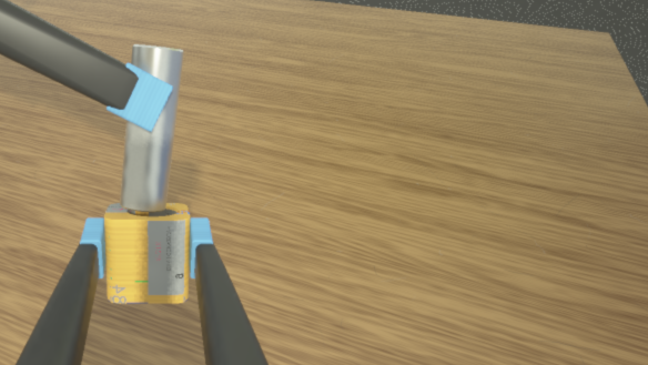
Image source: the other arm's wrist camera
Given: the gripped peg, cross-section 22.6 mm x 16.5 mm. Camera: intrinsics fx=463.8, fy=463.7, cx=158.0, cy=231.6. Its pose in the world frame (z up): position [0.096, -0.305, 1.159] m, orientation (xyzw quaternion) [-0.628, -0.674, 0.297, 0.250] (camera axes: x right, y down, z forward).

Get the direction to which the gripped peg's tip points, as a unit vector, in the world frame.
[0.43, -0.10, -0.90]
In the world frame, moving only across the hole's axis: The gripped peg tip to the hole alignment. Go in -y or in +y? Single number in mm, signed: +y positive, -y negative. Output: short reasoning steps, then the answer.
Move right ≈ 5.0 mm, along [-0.11, 0.99, -0.05]
Move away from the camera ≈ -2.1 mm, along [-0.90, -0.12, -0.43]
y: 5.0 × 0.99 + -2.1 × -0.12 = 5.2 mm
Final answer: +5.2
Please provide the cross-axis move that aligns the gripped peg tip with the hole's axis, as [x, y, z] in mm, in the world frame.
[1.3, 5.2, 0.7]
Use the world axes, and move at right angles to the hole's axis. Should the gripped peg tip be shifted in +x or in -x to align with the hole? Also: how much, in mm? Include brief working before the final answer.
Move right ≈ 5.0 mm, along [-0.11, 0.99, -0.05]
Move away from the camera ≈ -2.1 mm, along [-0.90, -0.12, -0.43]
x: 5.0 × -0.11 + -2.1 × -0.9 = 1.3 mm
Final answer: +x, 1.3 mm
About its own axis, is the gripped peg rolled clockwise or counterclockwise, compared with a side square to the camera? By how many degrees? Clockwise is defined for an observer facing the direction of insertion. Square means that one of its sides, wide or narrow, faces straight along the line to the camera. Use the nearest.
0°
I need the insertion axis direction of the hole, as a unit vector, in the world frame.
[0.43, 0.00, -0.90]
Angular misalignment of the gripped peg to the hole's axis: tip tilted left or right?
Left
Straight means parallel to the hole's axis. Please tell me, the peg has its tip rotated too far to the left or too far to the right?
Too far to the left.
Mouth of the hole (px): [153, 210]
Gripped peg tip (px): [142, 207]
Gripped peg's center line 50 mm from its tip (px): [153, 101]
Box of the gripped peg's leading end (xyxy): [121, 202, 163, 212]
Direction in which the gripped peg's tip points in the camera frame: [-0.11, 0.94, 0.33]
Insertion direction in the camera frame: [0.00, 0.95, 0.32]
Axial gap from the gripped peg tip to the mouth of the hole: 1.2 mm
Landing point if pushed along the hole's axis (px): [142, 209]
